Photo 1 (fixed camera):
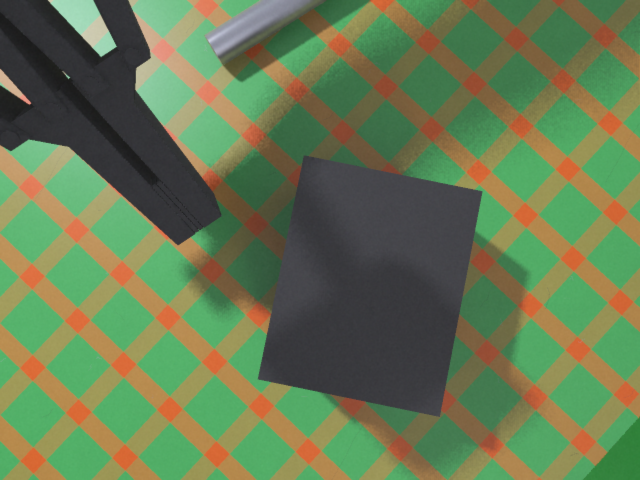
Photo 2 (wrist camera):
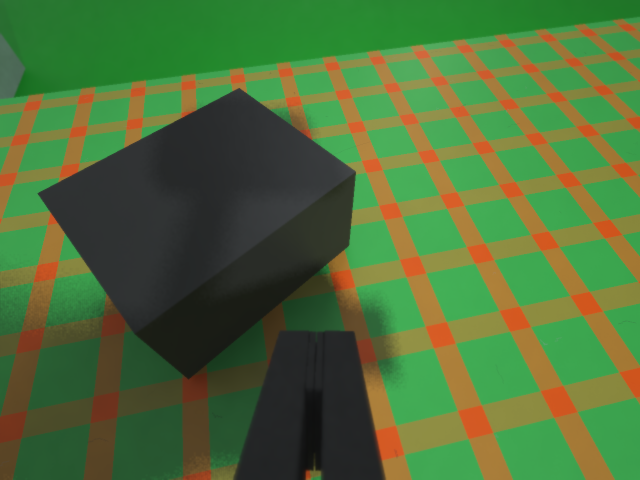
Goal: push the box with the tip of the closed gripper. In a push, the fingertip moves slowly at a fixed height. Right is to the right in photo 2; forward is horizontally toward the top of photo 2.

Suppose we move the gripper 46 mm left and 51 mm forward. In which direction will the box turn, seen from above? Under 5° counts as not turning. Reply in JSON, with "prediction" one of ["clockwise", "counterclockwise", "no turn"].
{"prediction": "clockwise"}

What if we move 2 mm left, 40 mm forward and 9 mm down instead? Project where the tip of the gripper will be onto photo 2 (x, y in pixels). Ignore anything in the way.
(312, 264)
